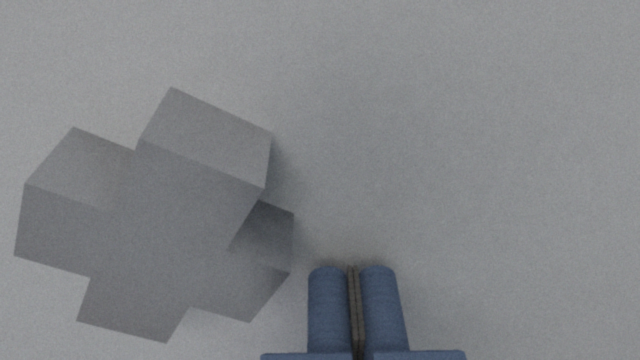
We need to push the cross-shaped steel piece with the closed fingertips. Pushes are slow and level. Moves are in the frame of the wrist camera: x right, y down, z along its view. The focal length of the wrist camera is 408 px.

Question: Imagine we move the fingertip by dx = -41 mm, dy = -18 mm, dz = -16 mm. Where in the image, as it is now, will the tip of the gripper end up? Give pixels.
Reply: (210, 233)

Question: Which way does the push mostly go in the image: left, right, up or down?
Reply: left

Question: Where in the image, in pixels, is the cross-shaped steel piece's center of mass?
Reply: (168, 232)

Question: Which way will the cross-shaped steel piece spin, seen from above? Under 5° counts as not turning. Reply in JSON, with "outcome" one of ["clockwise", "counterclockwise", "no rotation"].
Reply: {"outcome": "no rotation"}
